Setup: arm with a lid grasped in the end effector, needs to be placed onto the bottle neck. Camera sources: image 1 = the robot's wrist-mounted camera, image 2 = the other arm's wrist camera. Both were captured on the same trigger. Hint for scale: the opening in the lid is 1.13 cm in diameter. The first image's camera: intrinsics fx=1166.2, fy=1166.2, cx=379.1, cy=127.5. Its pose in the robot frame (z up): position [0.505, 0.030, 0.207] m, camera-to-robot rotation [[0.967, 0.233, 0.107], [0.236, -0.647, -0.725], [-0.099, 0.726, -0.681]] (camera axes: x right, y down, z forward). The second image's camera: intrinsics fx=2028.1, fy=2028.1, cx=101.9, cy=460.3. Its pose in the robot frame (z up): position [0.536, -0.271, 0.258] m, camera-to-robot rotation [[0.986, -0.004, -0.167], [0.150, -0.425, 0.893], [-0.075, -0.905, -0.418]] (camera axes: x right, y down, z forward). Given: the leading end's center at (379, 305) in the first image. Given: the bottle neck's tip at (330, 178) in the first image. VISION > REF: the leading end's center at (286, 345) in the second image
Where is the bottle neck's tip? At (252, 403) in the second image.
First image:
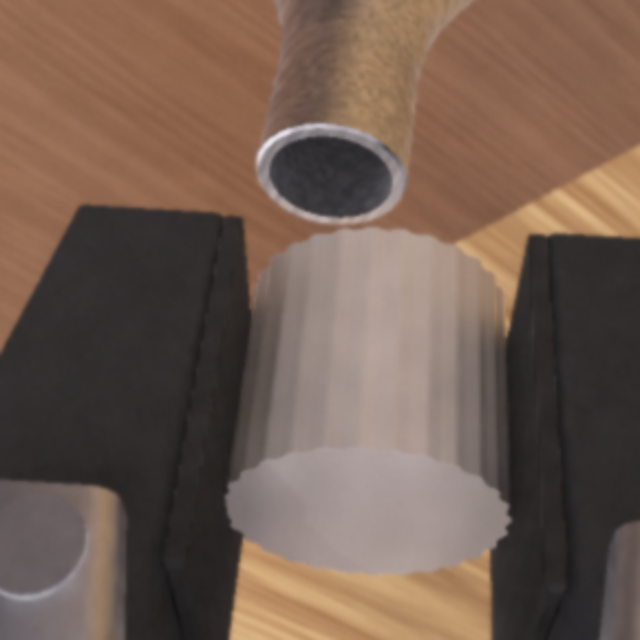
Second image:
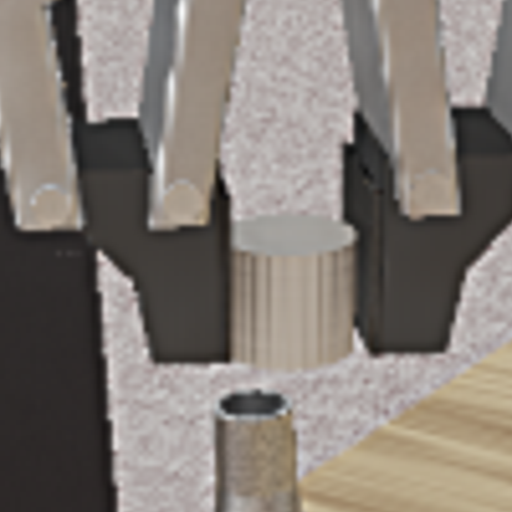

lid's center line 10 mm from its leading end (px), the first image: (370, 442)
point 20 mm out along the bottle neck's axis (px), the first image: (286, 436)
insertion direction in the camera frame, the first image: [0.10, -0.73, 0.68]
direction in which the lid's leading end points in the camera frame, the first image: [0.05, -0.73, 0.68]
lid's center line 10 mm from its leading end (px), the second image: (287, 270)
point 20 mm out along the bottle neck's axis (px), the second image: (245, 256)
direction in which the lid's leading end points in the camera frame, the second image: [0.03, 0.91, 0.42]
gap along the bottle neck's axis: 8.5 mm
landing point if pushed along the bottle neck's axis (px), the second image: (289, 408)
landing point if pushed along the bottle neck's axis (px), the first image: (390, 206)
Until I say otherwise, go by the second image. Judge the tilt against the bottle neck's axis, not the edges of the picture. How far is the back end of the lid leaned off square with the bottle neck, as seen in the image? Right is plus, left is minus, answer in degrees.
2.8°
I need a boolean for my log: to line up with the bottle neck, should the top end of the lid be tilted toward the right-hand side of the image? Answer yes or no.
no
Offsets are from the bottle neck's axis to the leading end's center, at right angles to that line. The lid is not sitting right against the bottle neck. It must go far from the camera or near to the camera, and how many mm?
Far from the camera, by 1.9 mm.
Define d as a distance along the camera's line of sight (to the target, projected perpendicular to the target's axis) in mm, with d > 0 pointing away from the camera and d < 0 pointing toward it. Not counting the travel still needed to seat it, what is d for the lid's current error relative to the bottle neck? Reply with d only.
-1.9
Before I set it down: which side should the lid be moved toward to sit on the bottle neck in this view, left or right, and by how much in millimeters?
Left, 4.6 millimeters
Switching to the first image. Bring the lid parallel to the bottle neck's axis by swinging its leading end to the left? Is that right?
no
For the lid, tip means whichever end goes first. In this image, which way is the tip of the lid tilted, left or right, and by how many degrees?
Left, 2.8 degrees
